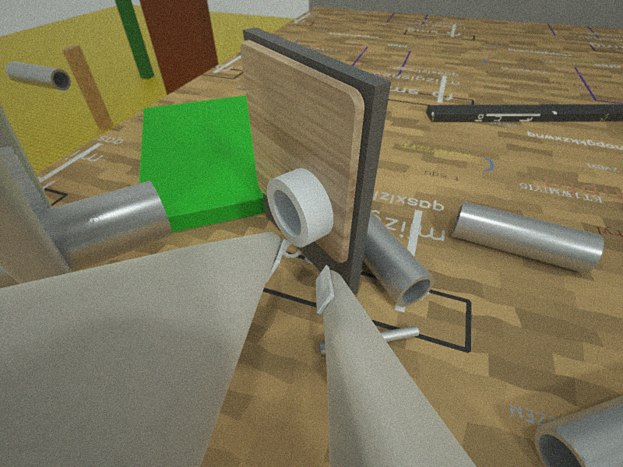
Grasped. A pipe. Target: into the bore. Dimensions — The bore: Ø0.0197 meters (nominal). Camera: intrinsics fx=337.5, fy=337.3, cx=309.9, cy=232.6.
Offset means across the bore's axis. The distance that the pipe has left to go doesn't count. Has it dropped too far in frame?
No

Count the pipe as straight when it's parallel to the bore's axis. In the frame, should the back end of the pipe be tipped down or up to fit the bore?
down
